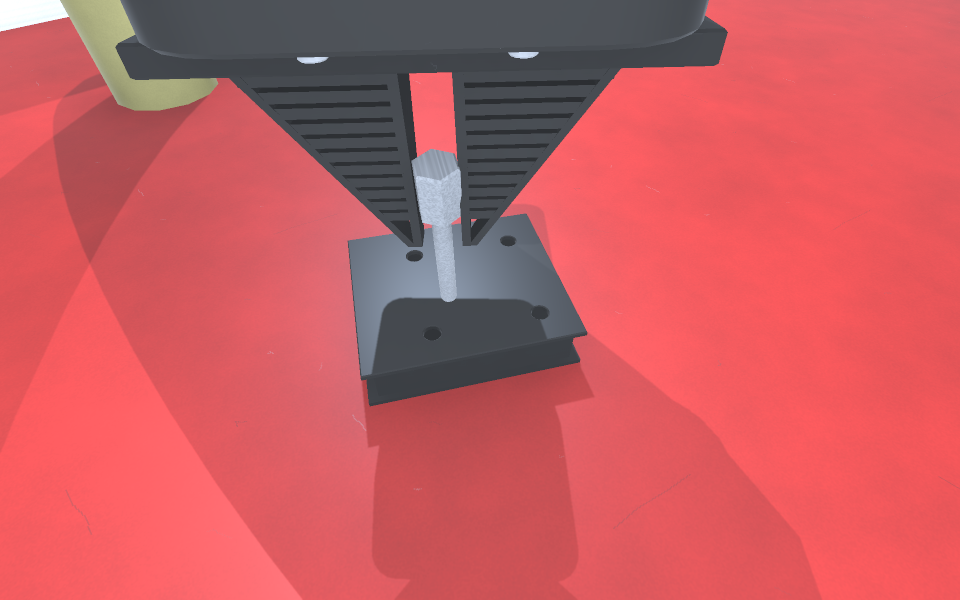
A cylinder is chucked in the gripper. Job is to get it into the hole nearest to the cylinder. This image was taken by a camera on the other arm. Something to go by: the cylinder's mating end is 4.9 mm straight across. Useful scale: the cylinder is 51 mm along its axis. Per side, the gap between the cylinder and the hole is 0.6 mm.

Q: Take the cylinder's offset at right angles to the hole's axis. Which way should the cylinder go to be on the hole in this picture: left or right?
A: left

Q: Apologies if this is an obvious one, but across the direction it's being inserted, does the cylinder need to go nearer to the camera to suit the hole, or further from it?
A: further

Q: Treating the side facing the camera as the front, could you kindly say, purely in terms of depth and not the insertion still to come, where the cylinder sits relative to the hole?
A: In front of it

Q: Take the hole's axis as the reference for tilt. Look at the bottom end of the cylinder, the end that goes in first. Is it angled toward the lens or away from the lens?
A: away

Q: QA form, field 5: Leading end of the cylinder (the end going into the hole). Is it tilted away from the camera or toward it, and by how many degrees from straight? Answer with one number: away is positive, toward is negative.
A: 11°
